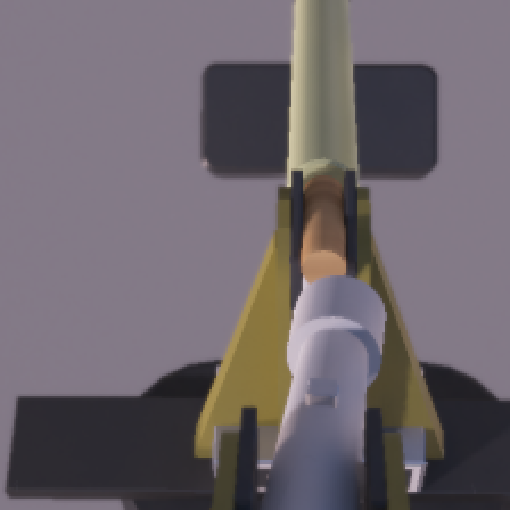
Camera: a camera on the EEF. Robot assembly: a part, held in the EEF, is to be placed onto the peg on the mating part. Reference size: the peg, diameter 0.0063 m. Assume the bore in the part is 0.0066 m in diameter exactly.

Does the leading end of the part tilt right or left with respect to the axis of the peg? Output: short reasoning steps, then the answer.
Leading end at [340, 313]
30 mm back along its center line: [319, 449]
If it were straight, that would be at [344, 451]
The difference has a component of 24.6 px left
At about 8.47 px/mm, that's 24.6 / 8.47 = 2.9 mm
Its back end leans asin(2.9 / 30) = 6° that way, so its leading end points right
Final answer: Right
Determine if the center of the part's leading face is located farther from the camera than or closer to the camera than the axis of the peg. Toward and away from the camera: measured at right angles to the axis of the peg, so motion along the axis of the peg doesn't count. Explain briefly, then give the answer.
Leading end at [340, 313], peg at [323, 270]
Gap along the axis ≈ 9.7 mm
Pushed straight on, it lands at [339, 276]
Its miss has a component of 7.0 px farther from the camera
Scale that way ≈ 6.02 px/mm
Offset = 7.0 / 6.02 = 1.2 mm
Final answer: Farther
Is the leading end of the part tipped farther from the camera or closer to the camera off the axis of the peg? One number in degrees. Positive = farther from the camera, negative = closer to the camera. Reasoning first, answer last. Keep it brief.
Leading end at [340, 313]
30 mm back along its center line: [319, 449]
If it were straight, that would be at [344, 451]
The difference has a component of 1.1 px closer to the camera
At about 6.86 px/mm, that's 1.1 / 6.86 = 0.2 mm
Its back end leans asin(0.2 / 30) = 0° that way
Final answer: 0
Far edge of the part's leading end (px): [341, 351]
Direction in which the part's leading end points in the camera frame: [0.10, -0.42, 0.90]
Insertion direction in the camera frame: [0.00, -0.42, 0.91]
